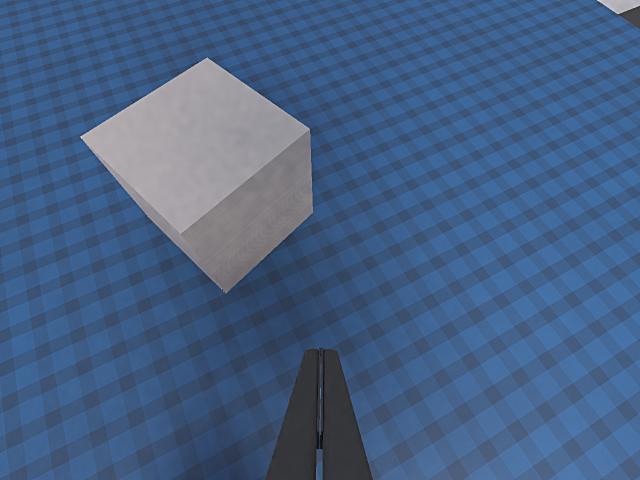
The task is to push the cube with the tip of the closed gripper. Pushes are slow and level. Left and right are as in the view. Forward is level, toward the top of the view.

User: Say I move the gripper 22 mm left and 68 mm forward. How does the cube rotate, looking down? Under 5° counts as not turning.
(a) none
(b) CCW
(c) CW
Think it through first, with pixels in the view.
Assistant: The push goes from (321, 355) to (267, 186).
In the view, it goes mostly up.
The center of mass is at (216, 181).
The push's line passes right of the center of mass.
Pushing up, right of the center of mass, turns it counterclockwise.
Answer: b
